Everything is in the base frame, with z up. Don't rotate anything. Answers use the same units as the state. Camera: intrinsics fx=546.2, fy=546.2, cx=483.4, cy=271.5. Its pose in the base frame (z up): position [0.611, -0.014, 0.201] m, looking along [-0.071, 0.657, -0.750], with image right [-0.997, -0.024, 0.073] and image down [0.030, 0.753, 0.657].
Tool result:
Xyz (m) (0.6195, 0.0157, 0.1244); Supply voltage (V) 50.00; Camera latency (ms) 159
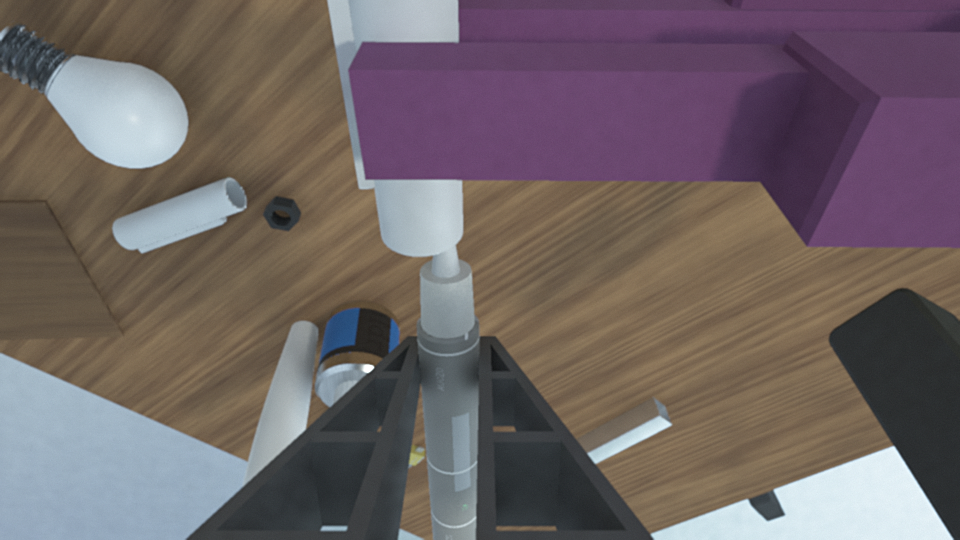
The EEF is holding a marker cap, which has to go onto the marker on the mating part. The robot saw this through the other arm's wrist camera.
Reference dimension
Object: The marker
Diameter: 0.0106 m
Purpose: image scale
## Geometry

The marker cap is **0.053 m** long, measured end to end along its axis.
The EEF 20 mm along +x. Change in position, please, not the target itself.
(0.0200, 0.0000, 0.0000)

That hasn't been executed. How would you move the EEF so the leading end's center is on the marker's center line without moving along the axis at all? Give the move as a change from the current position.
(-0.0037, 0.0003, -0.0022)
